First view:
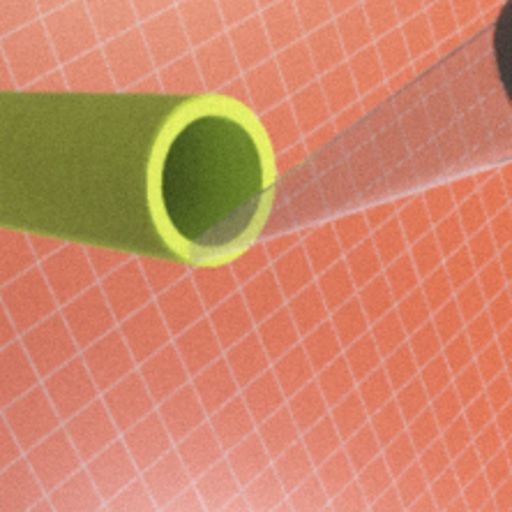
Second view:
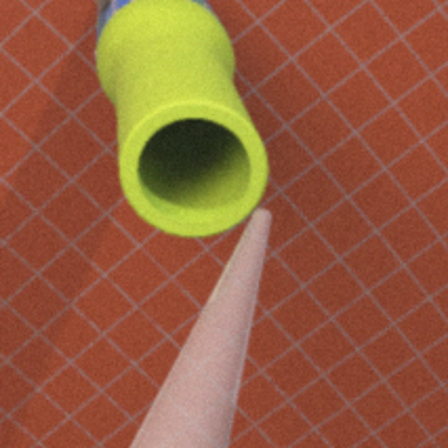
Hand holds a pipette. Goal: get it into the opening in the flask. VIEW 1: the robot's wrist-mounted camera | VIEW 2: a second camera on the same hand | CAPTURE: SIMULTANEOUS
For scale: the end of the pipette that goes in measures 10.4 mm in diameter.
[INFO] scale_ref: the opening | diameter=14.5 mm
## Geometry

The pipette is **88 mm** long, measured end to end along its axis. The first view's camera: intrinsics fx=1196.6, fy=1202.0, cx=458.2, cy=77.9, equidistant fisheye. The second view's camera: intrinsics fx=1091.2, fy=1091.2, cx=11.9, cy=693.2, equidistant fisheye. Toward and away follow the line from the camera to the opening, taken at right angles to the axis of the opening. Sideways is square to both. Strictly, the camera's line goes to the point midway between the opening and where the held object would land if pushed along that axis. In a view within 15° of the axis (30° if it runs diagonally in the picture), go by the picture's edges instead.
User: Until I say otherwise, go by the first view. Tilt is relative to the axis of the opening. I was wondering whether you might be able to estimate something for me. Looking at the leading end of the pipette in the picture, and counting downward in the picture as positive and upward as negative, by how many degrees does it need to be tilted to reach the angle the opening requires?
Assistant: -18.3°
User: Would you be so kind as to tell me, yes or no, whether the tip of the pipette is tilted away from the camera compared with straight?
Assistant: Yes
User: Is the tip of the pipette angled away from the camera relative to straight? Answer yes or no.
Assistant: yes
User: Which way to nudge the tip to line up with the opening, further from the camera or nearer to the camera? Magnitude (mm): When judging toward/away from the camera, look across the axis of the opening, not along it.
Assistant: Further, 5.3 mm
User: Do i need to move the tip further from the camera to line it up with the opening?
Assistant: Yes
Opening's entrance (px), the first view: (213, 180)
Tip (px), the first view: (196, 251)
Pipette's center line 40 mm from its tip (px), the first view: (433, 130)
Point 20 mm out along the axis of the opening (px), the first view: (343, 193)
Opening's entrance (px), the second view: (194, 171)
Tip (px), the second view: (262, 215)
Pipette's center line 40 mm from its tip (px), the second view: (188, 426)
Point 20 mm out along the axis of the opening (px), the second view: (207, 222)
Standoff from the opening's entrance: 5.0 mm
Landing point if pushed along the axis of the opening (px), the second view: (258, 203)
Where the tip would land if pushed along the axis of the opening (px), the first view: (167, 246)
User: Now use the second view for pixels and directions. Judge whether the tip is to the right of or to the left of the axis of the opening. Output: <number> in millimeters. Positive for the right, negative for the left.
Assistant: 6.6
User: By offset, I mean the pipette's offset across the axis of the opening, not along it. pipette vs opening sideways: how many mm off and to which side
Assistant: 6.6 mm, right
